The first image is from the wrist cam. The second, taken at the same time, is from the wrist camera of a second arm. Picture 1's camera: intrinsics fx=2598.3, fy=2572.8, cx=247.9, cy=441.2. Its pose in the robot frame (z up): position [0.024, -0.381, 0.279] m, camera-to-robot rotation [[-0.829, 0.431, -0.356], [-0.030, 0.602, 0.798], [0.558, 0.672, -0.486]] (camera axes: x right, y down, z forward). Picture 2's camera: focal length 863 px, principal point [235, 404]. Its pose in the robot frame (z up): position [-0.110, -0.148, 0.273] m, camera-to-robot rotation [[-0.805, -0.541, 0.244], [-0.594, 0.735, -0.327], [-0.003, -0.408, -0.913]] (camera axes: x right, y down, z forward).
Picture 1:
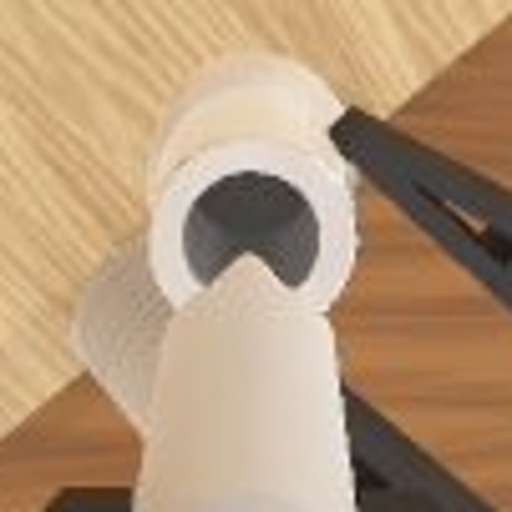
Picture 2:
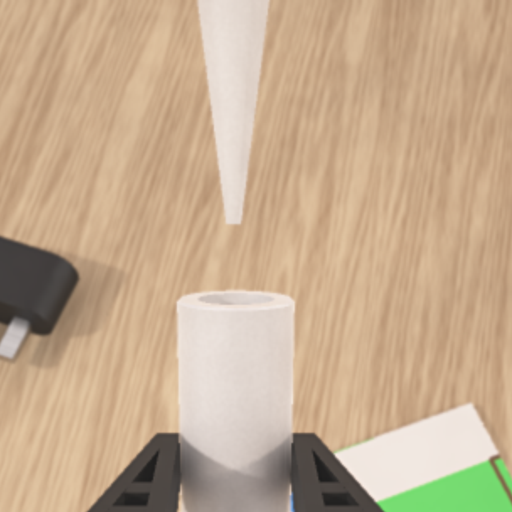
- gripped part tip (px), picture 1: [248, 266]
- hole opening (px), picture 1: [251, 239]
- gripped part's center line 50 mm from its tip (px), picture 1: [246, 405]
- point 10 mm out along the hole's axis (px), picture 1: [251, 259]
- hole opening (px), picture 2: [235, 298]
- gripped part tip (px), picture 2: [233, 223]
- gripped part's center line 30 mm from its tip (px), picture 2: [233, 16]
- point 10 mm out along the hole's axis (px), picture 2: [235, 235]
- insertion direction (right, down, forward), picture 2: [0.00, 0.96, 0.27]
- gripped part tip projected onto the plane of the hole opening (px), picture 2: [233, 298]
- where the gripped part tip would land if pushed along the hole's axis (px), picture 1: [248, 242]
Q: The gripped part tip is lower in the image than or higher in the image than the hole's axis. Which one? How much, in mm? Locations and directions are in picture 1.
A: lower, 0.3 mm
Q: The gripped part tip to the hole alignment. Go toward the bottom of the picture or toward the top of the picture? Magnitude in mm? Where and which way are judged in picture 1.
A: up, 0.3 mm
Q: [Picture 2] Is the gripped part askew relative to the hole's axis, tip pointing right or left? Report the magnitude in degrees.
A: 0 degrees
